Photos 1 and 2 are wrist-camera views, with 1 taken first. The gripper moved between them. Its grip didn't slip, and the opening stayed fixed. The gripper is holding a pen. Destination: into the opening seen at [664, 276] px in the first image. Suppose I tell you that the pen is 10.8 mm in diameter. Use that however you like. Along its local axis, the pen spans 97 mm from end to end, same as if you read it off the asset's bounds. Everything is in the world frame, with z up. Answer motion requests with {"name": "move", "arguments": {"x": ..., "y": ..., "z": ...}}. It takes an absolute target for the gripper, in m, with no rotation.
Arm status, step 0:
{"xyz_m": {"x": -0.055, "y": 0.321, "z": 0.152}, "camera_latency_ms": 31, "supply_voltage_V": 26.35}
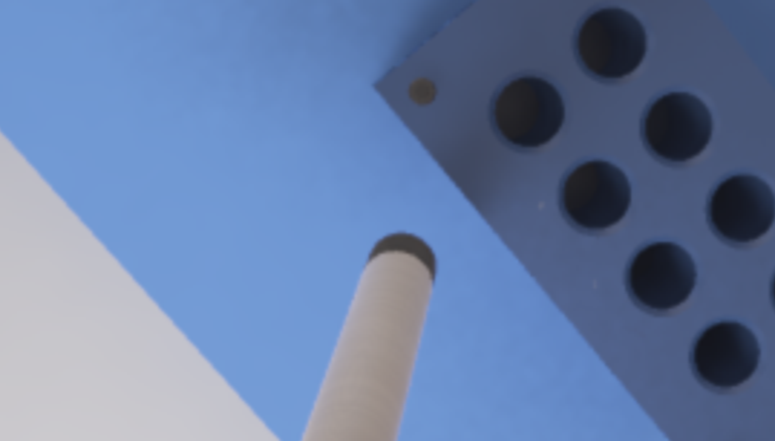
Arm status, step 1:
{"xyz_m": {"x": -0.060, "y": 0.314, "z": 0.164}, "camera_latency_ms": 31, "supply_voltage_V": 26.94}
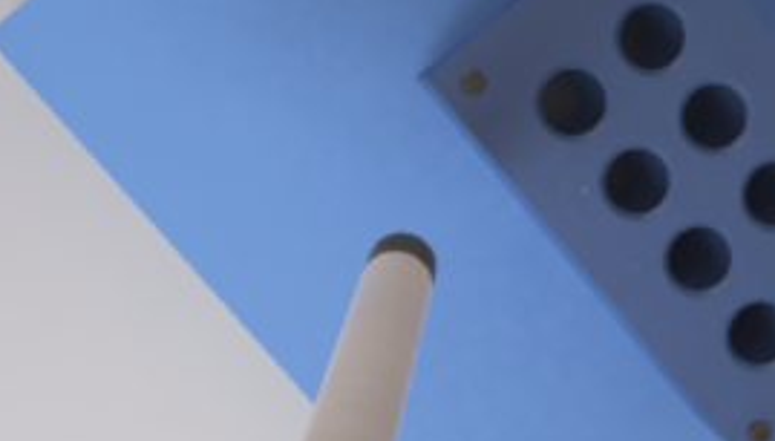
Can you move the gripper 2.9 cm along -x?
{"name": "move", "arguments": {"x": -0.089, "y": 0.314, "z": 0.164}}
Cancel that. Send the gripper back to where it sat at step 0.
{"name": "move", "arguments": {"x": -0.055, "y": 0.321, "z": 0.152}}
